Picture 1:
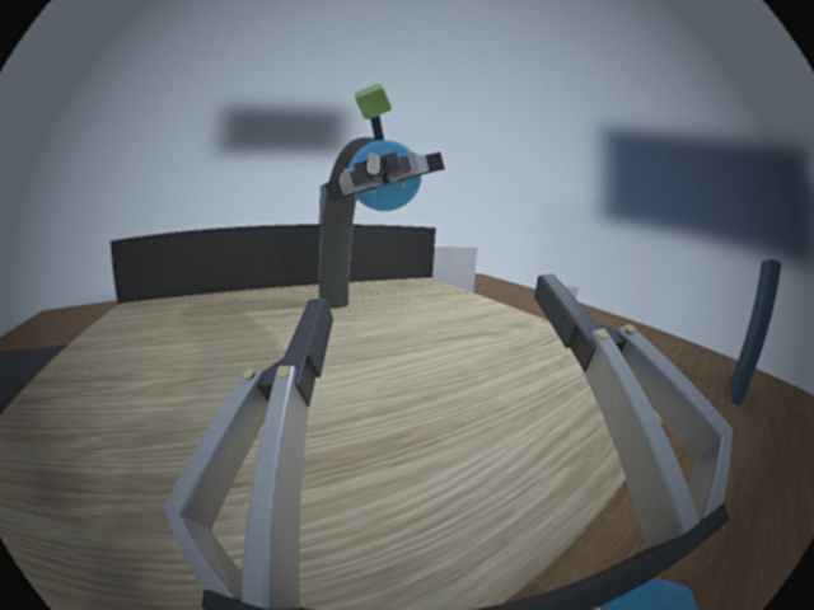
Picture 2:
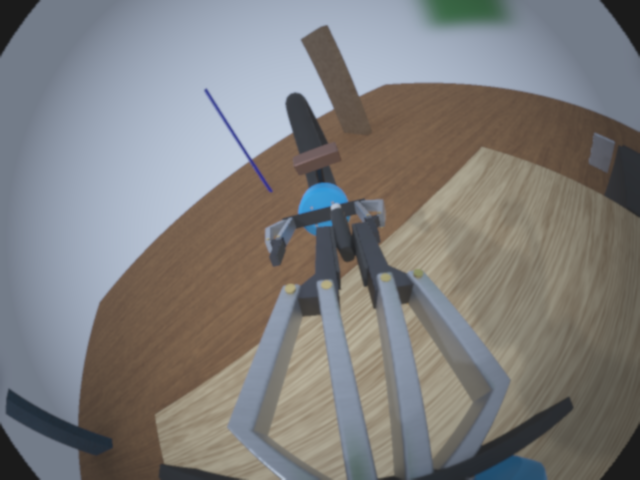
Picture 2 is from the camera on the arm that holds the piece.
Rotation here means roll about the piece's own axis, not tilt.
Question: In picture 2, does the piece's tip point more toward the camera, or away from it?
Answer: Away

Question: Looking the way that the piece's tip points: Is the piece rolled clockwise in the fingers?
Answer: No

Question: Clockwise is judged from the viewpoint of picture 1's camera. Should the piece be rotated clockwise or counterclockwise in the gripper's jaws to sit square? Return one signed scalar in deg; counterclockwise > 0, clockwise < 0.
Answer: 18.4

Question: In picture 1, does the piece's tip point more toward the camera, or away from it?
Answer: Toward
